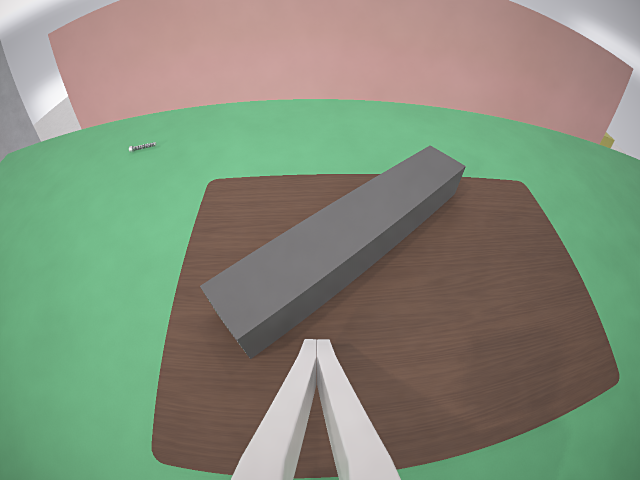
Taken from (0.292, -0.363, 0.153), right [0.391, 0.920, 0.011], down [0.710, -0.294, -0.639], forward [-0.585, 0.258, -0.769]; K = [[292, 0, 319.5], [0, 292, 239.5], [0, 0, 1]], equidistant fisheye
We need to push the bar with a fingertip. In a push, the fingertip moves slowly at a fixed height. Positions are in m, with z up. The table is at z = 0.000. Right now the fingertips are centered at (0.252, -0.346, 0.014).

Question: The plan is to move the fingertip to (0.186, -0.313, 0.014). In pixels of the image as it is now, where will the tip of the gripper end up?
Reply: (324, 239)

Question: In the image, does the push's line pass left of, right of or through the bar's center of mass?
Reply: Left of it

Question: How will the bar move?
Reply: It slides, and turns clockwise by about 20° (seen from above).
